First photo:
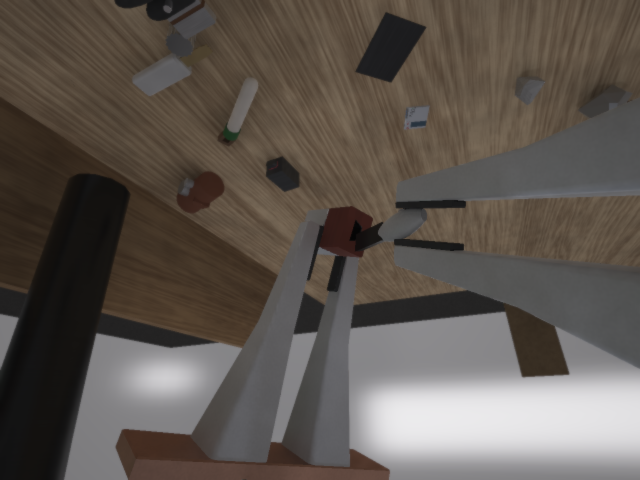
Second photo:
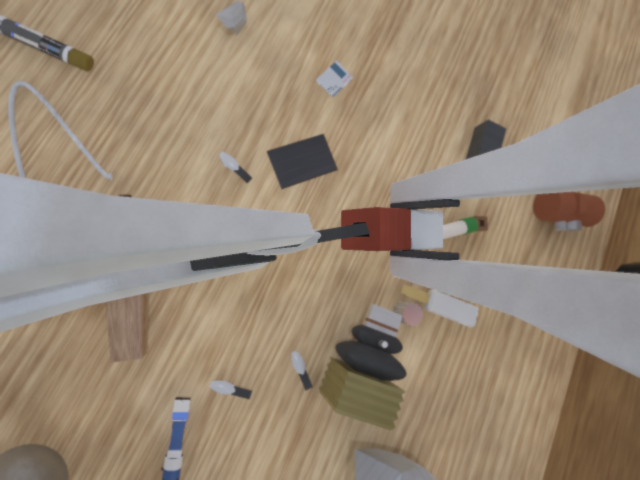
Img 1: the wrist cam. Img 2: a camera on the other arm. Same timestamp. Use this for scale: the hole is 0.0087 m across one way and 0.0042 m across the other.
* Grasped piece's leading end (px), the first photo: (358, 244)
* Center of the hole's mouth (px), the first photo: (356, 232)
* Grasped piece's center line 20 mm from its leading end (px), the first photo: (392, 229)
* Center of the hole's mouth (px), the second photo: (359, 229)
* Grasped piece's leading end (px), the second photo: (363, 228)
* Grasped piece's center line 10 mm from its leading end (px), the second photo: (333, 233)
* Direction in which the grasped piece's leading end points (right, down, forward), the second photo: [0.91, -0.15, 0.38]
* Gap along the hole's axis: 3.3 mm
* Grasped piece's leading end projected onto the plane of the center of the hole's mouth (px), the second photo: (370, 228)
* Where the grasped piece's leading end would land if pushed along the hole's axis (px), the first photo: (353, 244)
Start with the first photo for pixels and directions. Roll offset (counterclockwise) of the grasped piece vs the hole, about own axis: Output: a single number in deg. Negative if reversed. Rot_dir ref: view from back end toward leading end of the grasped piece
3
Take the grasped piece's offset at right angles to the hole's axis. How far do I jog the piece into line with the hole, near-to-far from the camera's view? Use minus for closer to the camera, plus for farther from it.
+1.7 mm
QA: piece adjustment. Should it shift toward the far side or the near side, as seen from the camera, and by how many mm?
Far side, 1.7 mm
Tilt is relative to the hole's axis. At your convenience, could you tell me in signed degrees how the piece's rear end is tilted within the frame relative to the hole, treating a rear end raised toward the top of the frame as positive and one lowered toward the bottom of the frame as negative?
+17°
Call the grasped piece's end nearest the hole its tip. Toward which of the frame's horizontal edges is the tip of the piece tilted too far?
Toward the bottom edge
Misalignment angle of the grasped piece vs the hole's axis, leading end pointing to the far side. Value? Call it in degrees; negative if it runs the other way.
3
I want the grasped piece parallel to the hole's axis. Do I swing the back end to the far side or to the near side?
Far side
